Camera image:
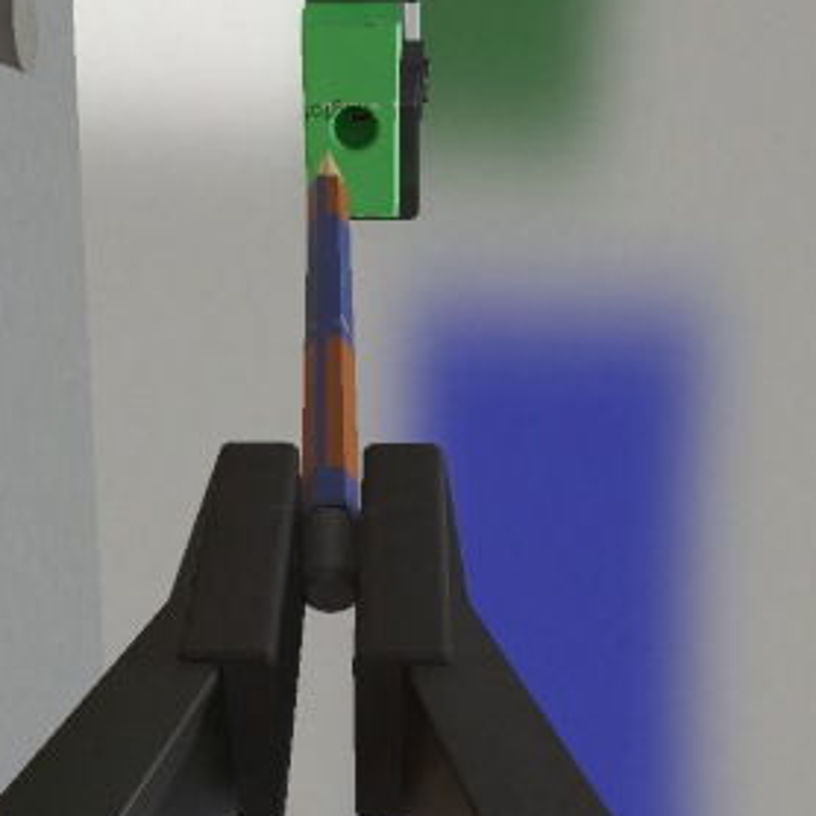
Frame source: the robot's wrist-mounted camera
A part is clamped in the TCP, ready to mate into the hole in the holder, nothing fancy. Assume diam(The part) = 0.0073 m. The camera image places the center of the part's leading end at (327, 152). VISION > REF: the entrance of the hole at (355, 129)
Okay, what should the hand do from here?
Swing the part's back end 3 deg left, pivoting on its leading end. Shift the part 4.9 mm right and 4.7 mm away from the camera. Then slide it straight in.

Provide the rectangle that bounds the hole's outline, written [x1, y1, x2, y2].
[333, 106, 377, 150]

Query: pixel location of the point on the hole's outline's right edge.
(377, 132)

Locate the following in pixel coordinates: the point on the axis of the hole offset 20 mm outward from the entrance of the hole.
(352, 166)

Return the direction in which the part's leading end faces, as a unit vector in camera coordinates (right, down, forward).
[-0.03, -0.65, 0.76]

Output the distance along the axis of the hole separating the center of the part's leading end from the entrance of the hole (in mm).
26.7
